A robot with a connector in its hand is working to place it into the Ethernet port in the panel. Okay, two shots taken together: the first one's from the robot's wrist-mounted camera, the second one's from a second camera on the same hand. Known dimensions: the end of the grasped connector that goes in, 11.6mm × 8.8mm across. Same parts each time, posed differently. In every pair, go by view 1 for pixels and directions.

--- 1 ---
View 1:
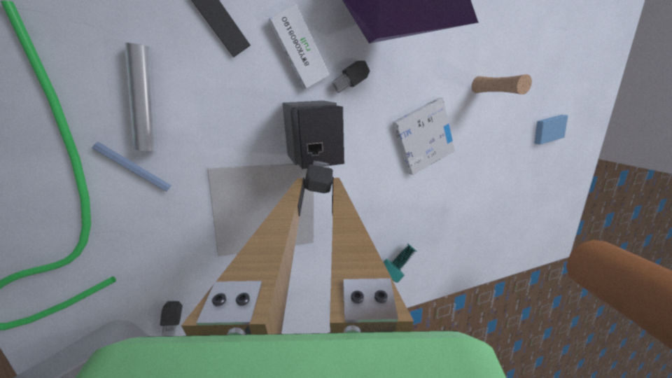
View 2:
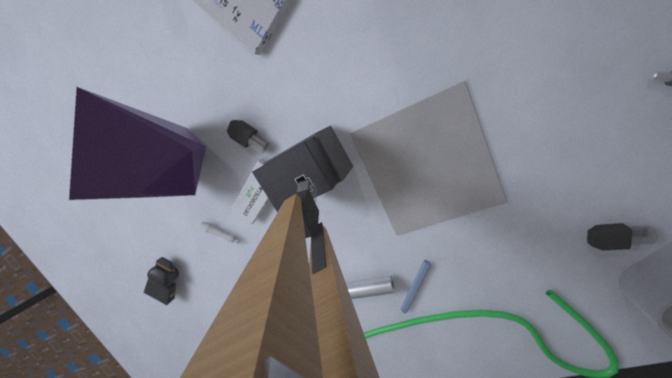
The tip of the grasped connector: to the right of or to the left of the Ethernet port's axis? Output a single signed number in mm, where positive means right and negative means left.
0
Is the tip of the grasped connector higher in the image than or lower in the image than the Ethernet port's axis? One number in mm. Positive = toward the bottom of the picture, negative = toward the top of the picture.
10
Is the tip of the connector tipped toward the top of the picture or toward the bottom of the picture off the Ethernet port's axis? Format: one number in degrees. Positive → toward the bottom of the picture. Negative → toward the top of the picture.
-5
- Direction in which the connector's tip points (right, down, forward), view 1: [-0.01, -0.42, 0.91]
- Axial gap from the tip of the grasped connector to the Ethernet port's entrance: 18 mm

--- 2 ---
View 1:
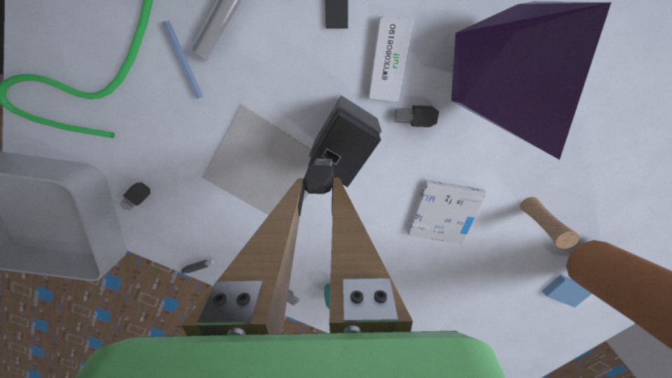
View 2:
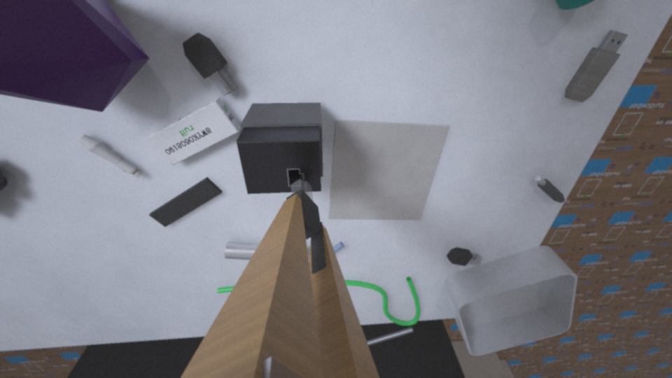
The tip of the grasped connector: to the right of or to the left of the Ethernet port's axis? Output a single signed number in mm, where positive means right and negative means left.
-5
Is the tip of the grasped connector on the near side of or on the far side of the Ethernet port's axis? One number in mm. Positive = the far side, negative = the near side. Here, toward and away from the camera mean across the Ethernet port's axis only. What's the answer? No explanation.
3
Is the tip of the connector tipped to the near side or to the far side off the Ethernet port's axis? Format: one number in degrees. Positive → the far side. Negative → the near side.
-4
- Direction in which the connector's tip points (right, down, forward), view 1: [0.08, -0.52, 0.85]
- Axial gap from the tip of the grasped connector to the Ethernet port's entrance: 7 mm

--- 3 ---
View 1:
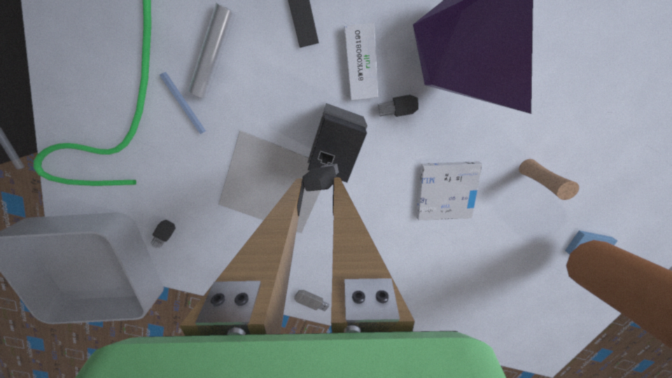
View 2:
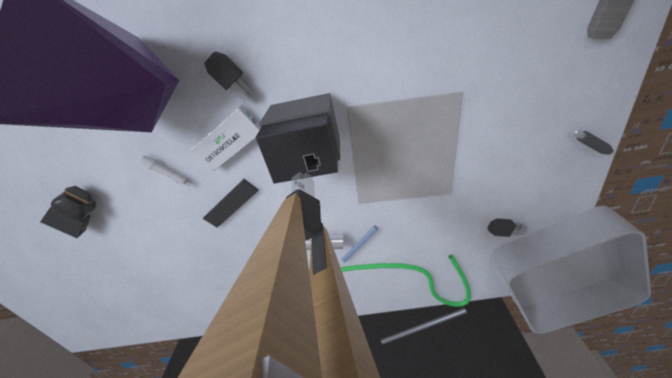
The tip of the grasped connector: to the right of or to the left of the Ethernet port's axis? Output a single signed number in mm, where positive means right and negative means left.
4
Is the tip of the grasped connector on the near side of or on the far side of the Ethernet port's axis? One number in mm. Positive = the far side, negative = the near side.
-1
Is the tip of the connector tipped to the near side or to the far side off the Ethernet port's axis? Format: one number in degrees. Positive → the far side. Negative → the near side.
3
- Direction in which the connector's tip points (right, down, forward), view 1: [0.27, -0.34, 0.90]
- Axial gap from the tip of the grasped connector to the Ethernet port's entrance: 26 mm

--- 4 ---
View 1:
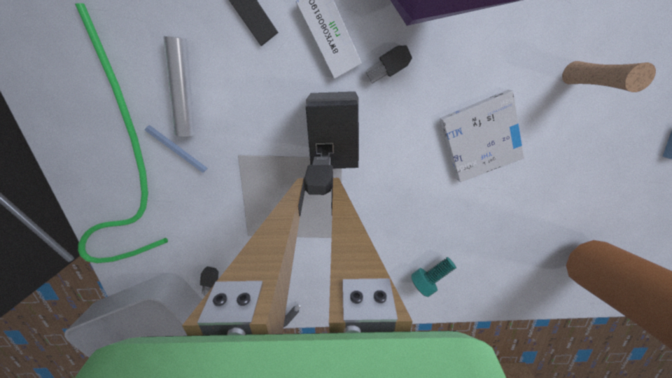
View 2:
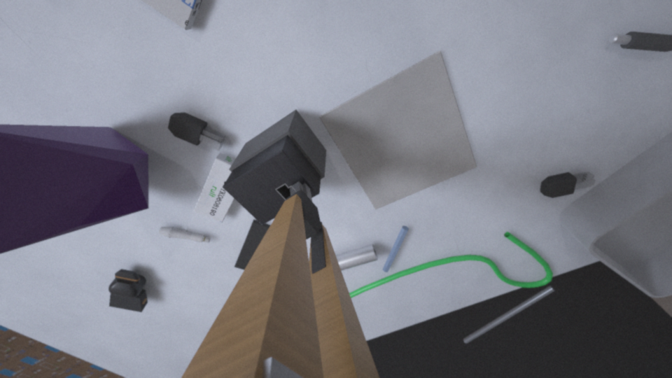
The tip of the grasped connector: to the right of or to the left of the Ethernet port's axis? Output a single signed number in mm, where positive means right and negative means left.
0
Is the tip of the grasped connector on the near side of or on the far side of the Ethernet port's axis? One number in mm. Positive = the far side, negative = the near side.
9
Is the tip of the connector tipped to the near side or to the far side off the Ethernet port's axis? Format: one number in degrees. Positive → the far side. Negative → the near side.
-11
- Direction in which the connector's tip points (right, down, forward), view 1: [0.05, -0.58, 0.82]
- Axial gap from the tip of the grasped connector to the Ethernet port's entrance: 1 mm
